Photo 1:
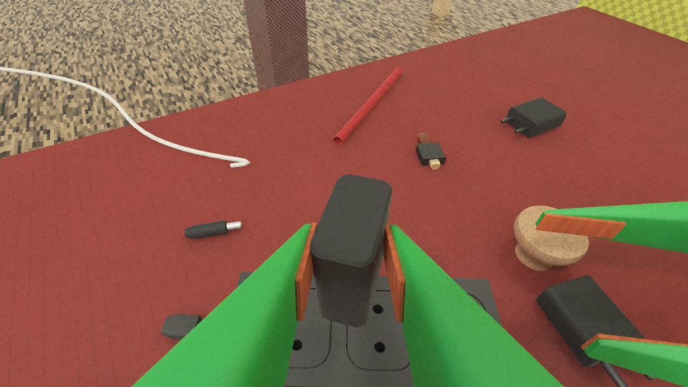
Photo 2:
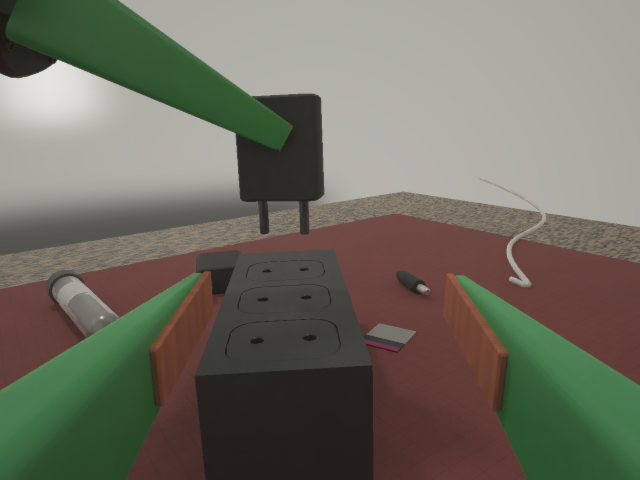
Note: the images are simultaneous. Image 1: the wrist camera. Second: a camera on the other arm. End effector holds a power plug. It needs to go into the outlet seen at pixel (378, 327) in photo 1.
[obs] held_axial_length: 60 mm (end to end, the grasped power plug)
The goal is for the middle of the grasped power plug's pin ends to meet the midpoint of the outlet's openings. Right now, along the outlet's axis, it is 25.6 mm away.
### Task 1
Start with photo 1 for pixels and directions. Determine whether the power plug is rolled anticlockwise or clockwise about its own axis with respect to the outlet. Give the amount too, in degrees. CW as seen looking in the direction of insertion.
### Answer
Clockwise, 15 deg
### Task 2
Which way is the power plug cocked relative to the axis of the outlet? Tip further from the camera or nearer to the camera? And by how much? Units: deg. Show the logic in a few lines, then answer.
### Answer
If it were straight, the power plug would be seen about 26° from end-on
It's seen about 26° from end-on
Its top leans 26 - 26 = 0°
Answer: 0 deg
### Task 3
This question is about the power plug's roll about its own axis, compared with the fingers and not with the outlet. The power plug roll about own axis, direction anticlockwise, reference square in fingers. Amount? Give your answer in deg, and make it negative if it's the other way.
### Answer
-15
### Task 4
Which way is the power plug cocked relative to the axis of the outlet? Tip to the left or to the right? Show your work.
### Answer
Tip at [352, 300]
50 mm back along its center line: [353, 232]
If it were straight, that would be at [358, 232]
The difference has a component of 4.5 px to the left
At about 2.95 px/mm, that's 4.5 / 2.95 = 1.5 mm
Its top leans asin(1.5 / 50) = 2° that way, so its tip points to the right
Answer: Right
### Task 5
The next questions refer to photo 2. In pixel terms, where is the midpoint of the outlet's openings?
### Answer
[284, 298]
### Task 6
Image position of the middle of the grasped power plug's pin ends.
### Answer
[284, 233]
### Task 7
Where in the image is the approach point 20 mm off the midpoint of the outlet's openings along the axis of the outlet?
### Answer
[282, 254]
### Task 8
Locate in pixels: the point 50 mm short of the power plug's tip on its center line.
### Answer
[278, 121]
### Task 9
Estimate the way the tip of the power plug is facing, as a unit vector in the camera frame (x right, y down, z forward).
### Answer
[0.04, 0.98, 0.20]
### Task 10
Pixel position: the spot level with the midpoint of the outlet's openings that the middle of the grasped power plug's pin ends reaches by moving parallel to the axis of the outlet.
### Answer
[287, 286]
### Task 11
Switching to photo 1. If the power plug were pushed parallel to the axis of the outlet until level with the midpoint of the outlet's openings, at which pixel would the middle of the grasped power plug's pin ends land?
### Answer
[350, 324]
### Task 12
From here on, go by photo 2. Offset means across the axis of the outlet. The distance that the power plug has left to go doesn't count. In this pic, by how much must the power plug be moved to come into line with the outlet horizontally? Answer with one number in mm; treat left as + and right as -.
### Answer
+1.5 mm
